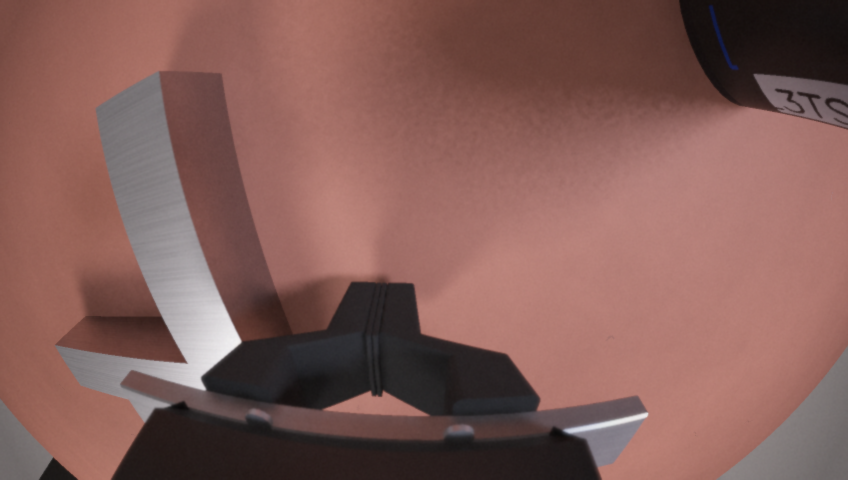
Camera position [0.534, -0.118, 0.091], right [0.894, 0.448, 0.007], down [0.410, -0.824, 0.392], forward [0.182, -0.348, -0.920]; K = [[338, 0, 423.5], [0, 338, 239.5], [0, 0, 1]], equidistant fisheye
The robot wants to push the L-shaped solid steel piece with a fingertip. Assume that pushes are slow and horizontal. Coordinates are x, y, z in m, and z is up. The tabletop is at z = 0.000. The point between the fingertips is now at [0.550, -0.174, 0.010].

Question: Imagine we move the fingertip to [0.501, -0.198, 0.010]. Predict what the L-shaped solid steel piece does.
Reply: It slides along with almost no turn.
